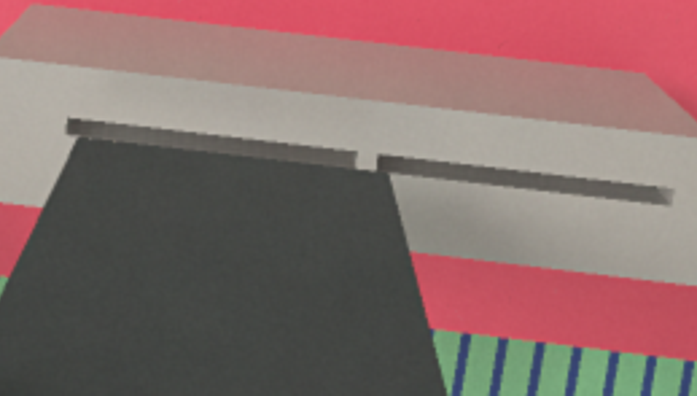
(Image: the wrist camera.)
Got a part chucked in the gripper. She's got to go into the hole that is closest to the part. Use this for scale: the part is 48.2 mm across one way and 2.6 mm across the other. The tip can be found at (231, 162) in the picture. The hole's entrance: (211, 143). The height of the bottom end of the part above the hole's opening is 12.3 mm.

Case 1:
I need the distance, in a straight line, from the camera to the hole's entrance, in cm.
19.0 cm
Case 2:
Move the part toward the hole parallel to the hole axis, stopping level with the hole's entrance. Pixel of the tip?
(235, 133)
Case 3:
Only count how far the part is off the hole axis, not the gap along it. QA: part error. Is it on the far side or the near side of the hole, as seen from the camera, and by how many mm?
Near side, 2.3 mm
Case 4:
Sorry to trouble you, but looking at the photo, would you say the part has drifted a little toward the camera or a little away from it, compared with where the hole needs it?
toward
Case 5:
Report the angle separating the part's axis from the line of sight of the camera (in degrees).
22 degrees
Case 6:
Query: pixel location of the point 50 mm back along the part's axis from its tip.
(213, 346)
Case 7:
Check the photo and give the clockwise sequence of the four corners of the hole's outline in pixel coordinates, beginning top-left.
(67, 117), (357, 151), (356, 169), (65, 135)
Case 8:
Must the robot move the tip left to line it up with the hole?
Yes
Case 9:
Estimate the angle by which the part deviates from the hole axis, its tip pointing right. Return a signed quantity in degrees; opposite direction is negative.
0
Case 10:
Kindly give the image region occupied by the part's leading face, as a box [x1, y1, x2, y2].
[76, 136, 388, 188]
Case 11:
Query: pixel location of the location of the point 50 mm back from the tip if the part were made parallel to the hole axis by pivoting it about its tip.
(211, 344)
